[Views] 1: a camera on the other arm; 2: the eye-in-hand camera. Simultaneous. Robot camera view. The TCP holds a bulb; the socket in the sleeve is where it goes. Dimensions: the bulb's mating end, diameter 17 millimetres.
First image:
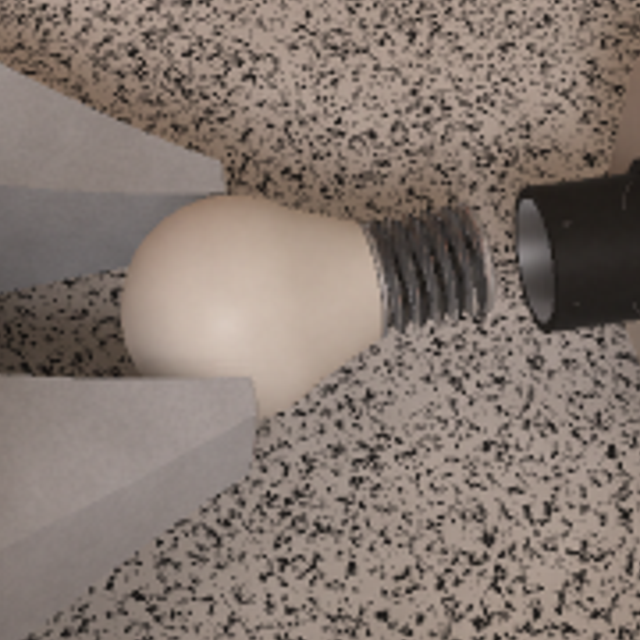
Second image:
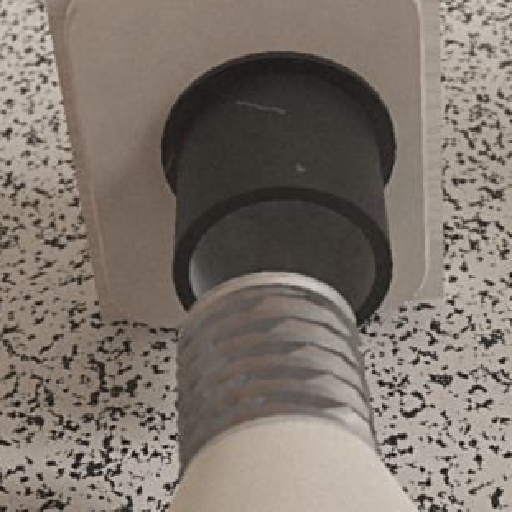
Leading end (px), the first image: (478, 257)
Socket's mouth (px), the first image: (534, 259)
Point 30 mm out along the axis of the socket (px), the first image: (333, 287)
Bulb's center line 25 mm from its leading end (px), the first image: (312, 291)
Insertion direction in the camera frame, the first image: [0.98, -0.10, 0.17]
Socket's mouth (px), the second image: (282, 272)
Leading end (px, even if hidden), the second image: (267, 334)
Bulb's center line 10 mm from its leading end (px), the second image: (275, 423)
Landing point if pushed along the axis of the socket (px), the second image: (265, 271)
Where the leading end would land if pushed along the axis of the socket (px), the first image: (531, 250)
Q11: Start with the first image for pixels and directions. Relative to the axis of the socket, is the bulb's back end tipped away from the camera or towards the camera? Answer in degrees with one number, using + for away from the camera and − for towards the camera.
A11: -1
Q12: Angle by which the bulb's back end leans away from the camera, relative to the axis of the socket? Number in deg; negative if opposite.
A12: -1
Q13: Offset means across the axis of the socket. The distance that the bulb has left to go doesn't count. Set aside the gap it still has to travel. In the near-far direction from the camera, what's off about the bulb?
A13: It's too far from the camera.
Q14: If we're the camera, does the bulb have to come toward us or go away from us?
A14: toward us
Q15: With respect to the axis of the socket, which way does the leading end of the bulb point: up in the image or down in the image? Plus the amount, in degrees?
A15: 4° up
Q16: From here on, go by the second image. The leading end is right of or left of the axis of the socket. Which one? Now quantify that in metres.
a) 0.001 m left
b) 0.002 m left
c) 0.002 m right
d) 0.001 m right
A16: b
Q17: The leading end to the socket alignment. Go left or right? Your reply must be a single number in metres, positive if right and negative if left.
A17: 0.002
